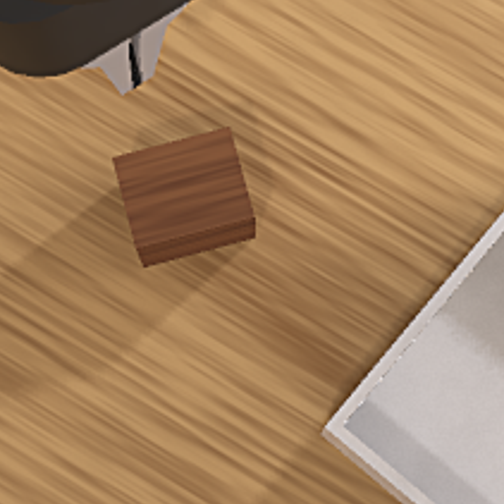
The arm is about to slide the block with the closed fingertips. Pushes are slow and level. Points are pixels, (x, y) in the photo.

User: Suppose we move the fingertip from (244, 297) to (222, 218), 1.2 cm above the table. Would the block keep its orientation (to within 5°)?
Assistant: No.

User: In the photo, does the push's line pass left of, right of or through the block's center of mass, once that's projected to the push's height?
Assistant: Right of it

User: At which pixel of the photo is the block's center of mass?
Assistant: (185, 198)

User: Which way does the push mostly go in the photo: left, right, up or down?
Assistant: up
